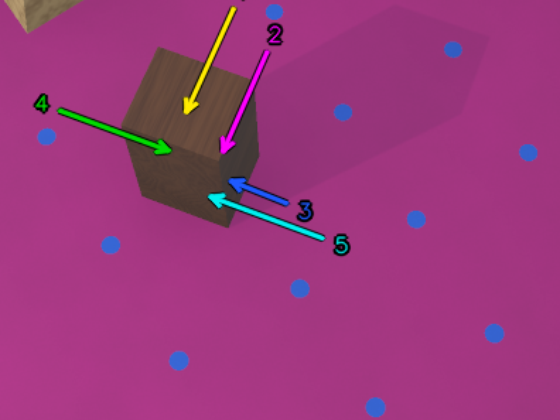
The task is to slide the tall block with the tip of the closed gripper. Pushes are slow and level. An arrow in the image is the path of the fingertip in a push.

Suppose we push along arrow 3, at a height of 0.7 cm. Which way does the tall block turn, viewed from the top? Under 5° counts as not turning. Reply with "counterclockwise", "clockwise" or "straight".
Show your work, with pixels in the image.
The push goes from (286, 203) to (231, 181).
In the image, it goes mostly left.
The center of mass is at (194, 141). Projected to the push's height, it's at (199, 168).
The push's line passes through the center of mass.
Pushing left, through the center of mass, slides it with almost no turn.
Answer: straight
